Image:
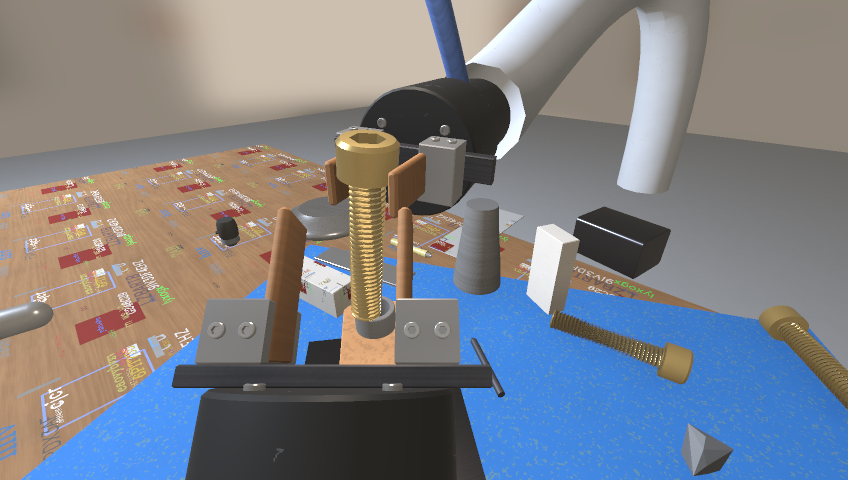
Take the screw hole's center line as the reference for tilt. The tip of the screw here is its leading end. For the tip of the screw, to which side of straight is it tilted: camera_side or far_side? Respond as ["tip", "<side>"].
["tip", "far_side"]
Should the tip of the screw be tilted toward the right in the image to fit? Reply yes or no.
yes
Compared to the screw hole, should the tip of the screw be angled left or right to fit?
Right.
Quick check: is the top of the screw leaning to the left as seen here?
No.
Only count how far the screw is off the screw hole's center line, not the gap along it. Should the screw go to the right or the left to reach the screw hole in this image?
The right
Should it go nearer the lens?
No
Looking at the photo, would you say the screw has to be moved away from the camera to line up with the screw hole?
Yes
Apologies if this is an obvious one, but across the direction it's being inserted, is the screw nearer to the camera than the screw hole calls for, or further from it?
nearer
